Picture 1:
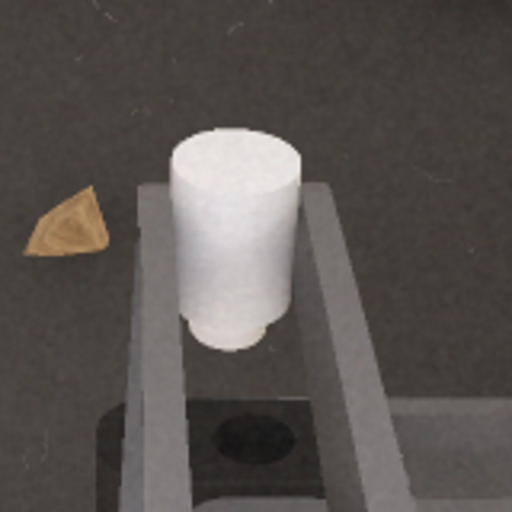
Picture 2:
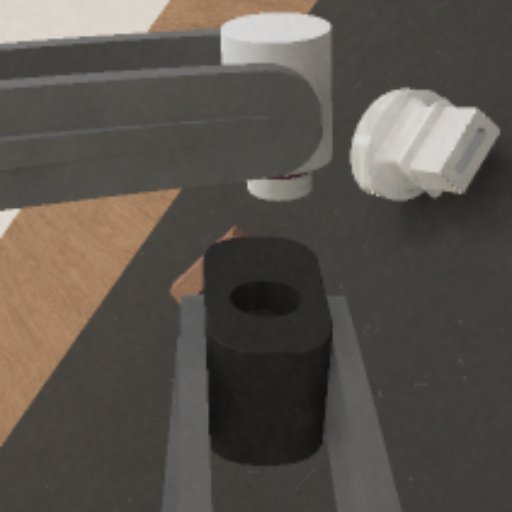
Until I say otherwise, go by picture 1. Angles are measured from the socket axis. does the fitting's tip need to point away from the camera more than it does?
no
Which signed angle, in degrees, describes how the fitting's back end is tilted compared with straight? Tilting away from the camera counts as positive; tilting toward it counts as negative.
-3.7°
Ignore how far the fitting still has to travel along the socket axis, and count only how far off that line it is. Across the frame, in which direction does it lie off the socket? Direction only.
left
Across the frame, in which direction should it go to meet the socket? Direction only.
right
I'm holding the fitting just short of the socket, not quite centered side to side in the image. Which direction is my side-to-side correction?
Rightward.
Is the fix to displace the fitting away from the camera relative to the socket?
No
